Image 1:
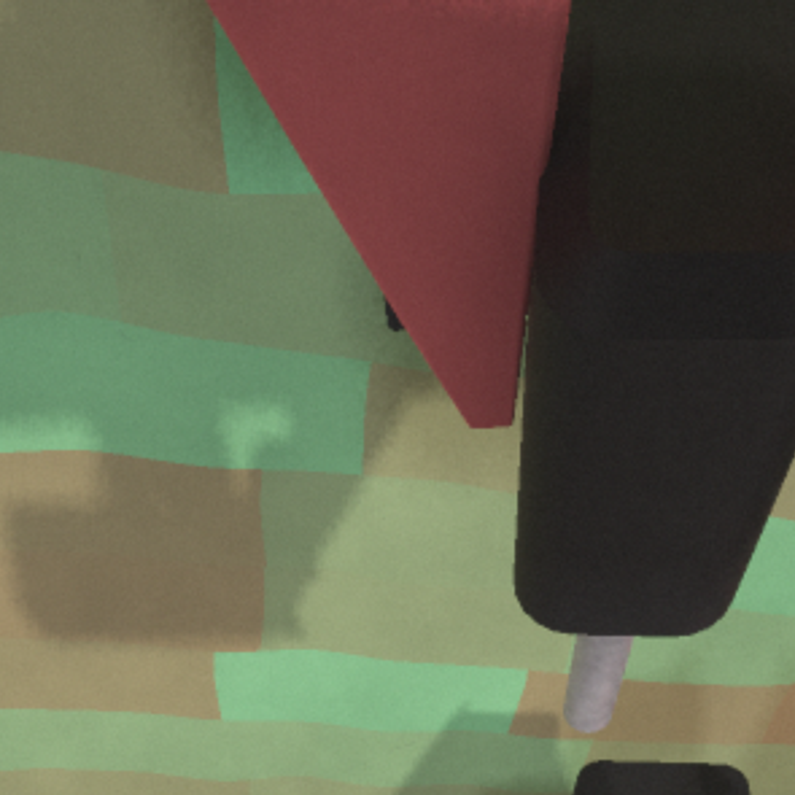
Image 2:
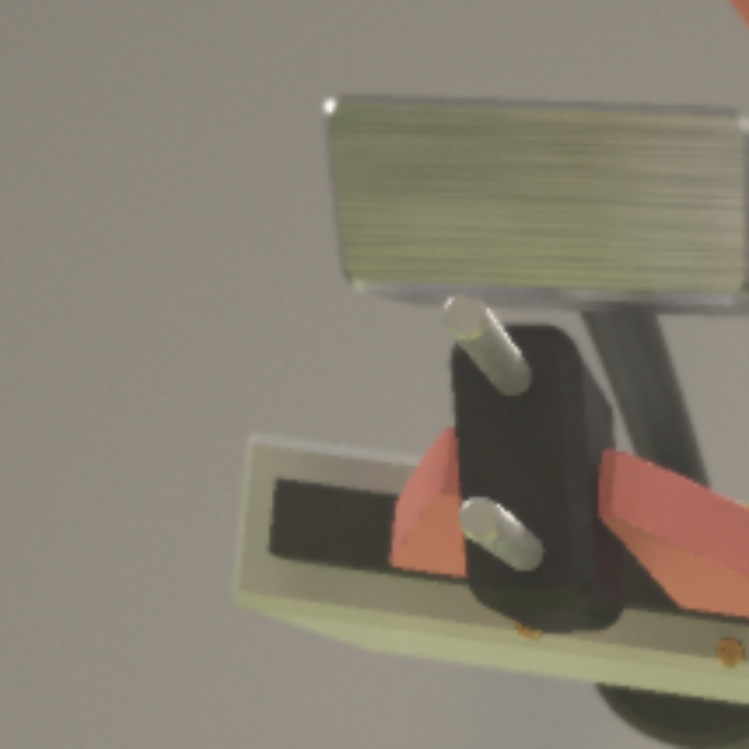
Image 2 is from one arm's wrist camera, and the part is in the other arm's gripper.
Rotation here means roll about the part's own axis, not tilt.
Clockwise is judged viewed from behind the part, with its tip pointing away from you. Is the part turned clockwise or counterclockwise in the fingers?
Clockwise

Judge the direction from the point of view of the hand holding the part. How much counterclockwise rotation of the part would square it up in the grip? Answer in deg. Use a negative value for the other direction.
10

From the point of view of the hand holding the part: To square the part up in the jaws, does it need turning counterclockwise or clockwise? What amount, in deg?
10 degrees counterclockwise

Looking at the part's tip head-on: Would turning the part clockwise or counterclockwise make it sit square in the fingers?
Clockwise
